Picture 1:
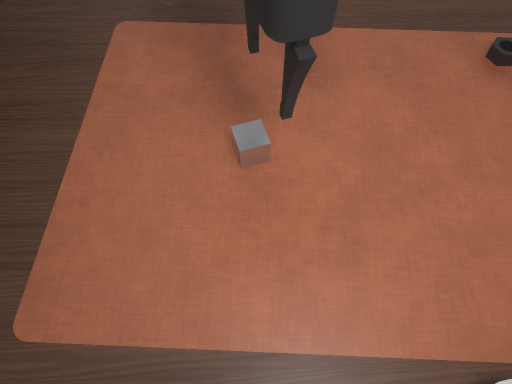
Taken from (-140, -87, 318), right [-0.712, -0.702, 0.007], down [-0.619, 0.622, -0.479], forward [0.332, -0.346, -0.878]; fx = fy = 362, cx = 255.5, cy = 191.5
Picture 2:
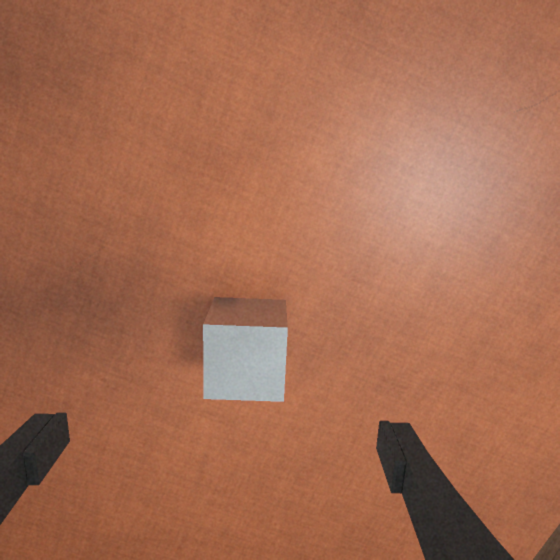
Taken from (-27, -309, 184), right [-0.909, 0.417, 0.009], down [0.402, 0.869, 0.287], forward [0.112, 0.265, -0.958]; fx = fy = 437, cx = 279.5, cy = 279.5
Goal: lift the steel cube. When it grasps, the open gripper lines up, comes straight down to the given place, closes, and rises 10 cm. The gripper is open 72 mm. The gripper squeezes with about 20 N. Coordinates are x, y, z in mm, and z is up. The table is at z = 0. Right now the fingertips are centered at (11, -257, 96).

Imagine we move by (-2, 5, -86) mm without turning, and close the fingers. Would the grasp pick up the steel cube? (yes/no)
yes

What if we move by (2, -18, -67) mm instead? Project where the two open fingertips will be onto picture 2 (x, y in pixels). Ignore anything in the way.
(118, 279) and (313, 285)

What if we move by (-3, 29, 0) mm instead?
(141, 512) and (428, 518)

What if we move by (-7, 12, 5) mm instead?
(114, 472) and (429, 479)

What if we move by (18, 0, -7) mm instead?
(20, 435) and (304, 441)
